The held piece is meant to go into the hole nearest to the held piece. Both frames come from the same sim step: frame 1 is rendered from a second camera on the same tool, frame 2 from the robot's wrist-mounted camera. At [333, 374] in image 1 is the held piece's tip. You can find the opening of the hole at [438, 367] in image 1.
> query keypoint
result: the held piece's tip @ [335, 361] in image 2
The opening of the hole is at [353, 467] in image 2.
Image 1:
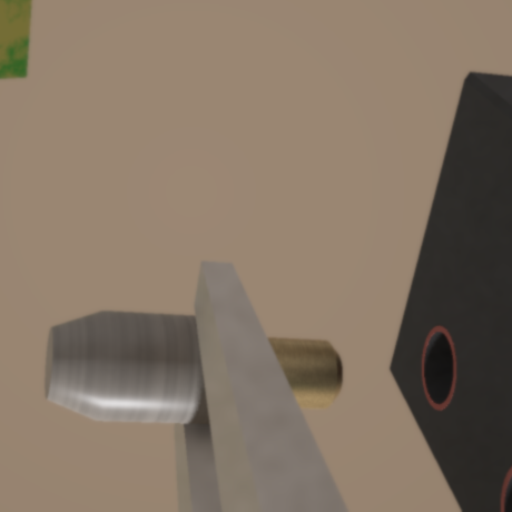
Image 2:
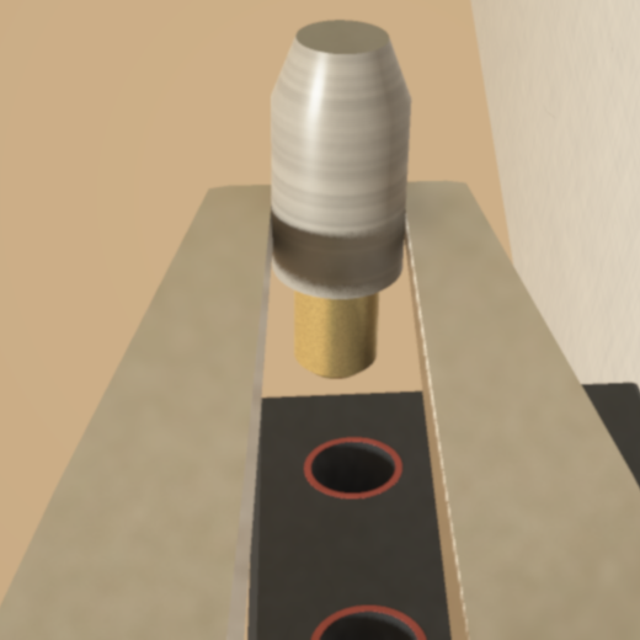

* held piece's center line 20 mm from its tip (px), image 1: [202, 369]
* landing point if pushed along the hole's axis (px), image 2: [338, 469]
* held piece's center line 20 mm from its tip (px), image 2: [338, 217]
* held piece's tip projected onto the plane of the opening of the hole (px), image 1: [436, 379]
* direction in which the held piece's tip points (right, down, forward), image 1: [0.97, 0.08, 0.23]
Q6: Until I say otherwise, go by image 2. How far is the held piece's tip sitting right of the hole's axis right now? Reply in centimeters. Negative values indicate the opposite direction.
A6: -0.19
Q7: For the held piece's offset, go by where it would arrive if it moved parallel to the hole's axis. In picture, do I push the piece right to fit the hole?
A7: Yes
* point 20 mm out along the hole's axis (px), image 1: [309, 361]
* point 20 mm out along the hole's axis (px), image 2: [350, 331]
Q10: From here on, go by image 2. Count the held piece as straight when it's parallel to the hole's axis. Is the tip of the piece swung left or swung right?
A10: It's swung left.
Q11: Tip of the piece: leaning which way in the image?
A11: Left
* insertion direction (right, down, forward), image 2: [0.02, 0.91, 0.42]
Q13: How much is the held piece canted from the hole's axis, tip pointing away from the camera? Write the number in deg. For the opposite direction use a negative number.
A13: 4
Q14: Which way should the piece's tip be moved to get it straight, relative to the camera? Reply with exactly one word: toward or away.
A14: toward
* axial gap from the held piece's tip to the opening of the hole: 1.60 cm
